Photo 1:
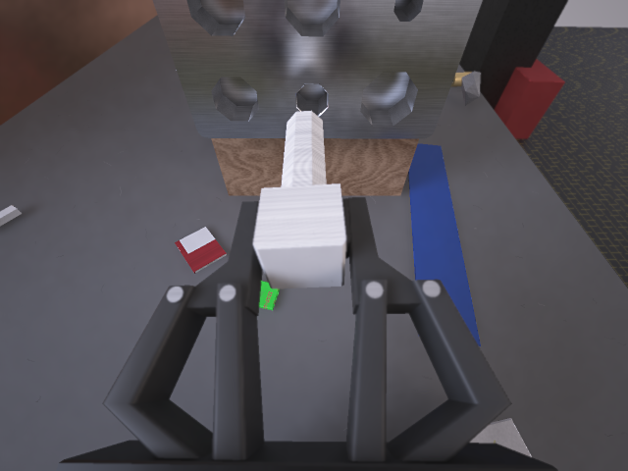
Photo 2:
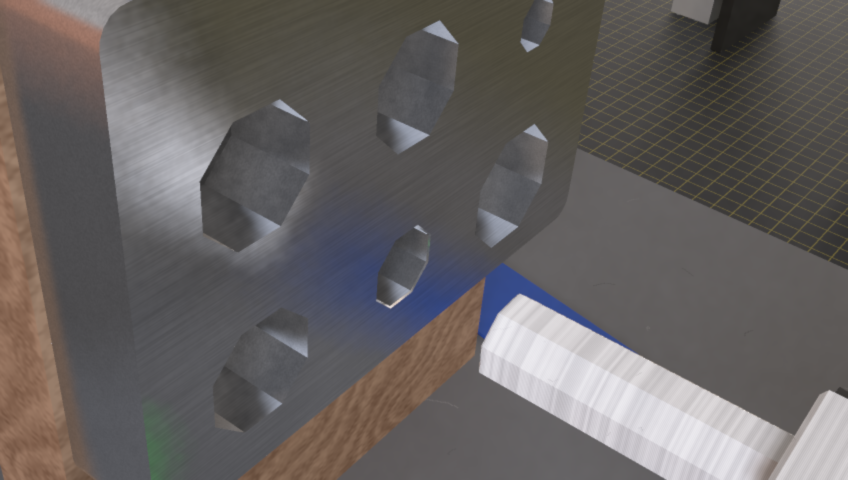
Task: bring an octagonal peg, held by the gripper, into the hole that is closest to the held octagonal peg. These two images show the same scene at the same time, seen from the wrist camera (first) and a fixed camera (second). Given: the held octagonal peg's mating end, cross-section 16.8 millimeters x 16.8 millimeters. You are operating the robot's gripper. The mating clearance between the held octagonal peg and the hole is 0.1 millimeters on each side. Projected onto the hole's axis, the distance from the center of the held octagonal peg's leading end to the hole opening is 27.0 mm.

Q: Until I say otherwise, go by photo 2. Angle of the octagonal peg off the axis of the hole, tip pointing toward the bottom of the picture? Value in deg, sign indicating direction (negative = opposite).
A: 0
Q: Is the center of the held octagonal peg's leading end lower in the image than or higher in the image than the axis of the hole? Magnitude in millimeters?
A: lower, 2.5 mm
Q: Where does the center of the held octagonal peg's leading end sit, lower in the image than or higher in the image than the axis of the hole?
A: lower
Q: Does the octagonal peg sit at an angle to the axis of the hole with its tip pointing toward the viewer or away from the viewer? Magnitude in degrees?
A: toward, 1°
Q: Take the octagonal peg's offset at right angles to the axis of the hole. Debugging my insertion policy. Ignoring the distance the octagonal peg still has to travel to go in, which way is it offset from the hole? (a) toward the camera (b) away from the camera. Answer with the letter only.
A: a
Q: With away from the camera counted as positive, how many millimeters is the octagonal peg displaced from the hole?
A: -2.3 mm
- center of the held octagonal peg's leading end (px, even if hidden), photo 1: (305, 127)
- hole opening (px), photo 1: (312, 100)
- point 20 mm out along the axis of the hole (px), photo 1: (312, 119)
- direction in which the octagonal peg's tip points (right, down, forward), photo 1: [-0.01, -0.78, 0.62]
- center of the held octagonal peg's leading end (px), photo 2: (503, 334)
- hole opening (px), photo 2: (404, 267)
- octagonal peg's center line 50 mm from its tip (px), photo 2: (747, 466)
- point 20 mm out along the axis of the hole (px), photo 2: (483, 309)
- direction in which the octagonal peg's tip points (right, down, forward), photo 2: [-0.80, -0.41, 0.44]
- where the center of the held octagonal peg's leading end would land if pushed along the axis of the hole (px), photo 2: (393, 275)
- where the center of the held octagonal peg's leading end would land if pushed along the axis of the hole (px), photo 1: (306, 101)
